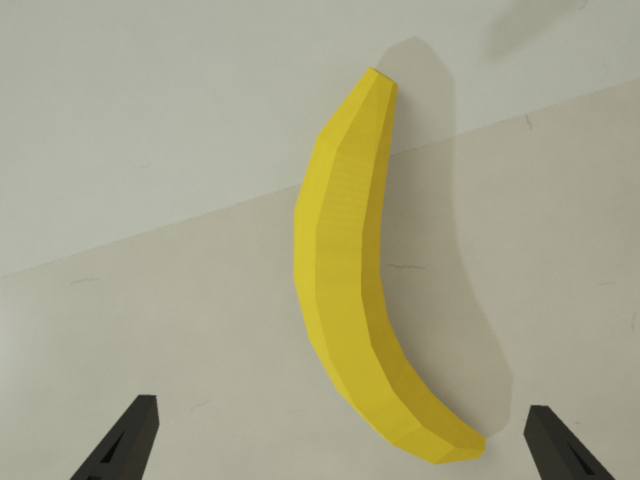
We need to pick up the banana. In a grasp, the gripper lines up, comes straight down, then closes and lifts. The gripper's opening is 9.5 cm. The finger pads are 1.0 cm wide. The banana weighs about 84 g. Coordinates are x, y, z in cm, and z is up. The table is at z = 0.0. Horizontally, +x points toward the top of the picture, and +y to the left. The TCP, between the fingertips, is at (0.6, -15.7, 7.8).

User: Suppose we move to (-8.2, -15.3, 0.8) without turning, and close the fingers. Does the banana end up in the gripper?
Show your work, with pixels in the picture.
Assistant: Open fingertips: (216, 449) and (429, 454)
Their height above the table: 0.8 cm
Way in: a finger hits the banana at (444, 460).
Answer: No
